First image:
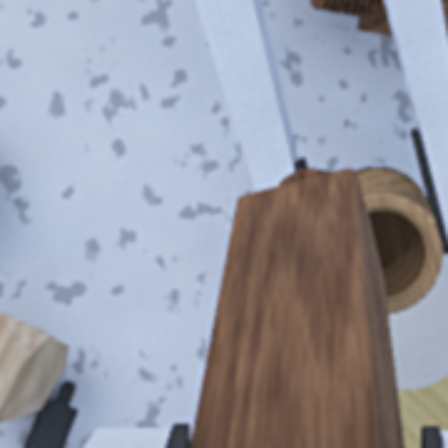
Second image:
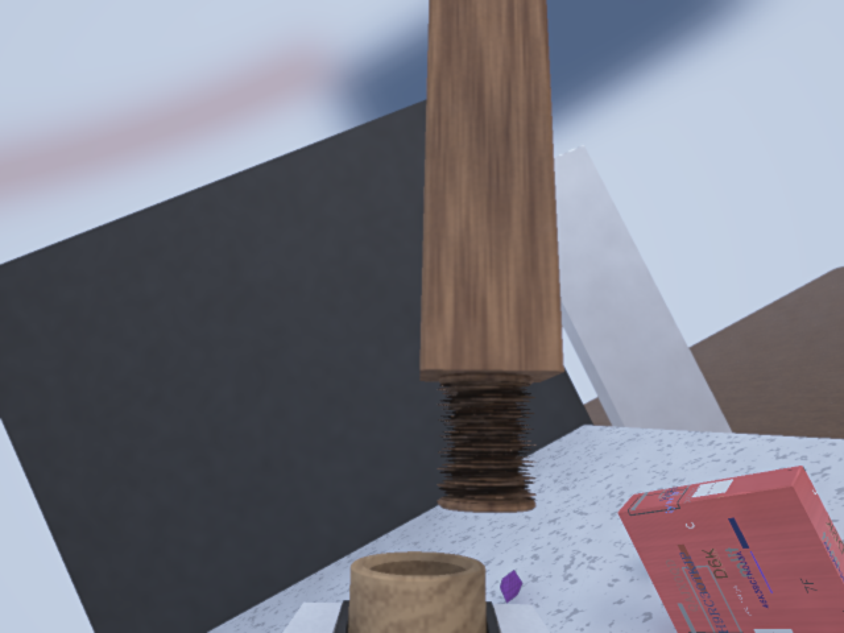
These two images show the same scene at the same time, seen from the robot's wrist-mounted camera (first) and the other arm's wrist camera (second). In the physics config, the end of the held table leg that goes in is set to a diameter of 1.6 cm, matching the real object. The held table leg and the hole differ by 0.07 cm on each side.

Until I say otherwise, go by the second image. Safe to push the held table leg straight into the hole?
Not yet. Shift the held table leg 11.4 mm left and 15.2 mm to the far side. Then push it straight in.
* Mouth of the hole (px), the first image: (382, 255)
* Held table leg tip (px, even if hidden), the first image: (310, 208)
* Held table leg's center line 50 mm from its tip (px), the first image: (309, 304)
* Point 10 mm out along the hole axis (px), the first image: (385, 272)
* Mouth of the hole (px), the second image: (418, 563)
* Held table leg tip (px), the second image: (486, 507)
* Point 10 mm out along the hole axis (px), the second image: (418, 505)
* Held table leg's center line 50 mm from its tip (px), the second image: (484, 205)
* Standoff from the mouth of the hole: 11.5 mm
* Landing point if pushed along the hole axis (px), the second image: (487, 585)
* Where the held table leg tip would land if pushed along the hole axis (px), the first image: (311, 192)
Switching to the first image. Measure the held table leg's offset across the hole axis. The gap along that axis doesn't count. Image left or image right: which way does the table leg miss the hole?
Image left
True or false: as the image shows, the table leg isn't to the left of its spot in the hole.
False
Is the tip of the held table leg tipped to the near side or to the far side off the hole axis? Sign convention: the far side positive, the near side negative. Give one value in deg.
0
